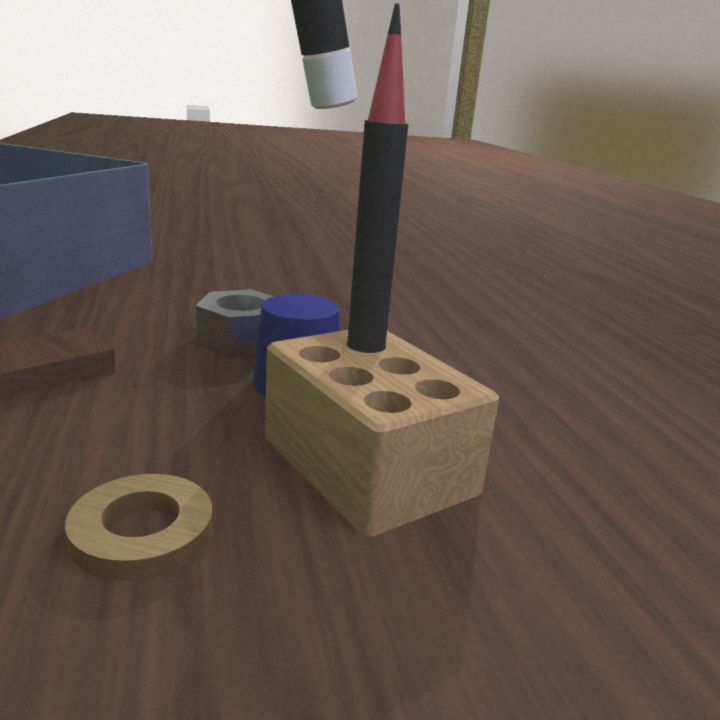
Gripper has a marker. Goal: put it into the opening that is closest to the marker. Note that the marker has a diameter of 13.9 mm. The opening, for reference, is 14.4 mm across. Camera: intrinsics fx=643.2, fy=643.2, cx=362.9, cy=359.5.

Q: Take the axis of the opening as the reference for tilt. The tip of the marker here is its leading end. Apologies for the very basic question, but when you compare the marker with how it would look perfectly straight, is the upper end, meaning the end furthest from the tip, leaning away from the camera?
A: No
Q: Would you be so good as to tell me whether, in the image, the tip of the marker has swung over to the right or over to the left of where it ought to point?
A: It has swung 14° over to the right.
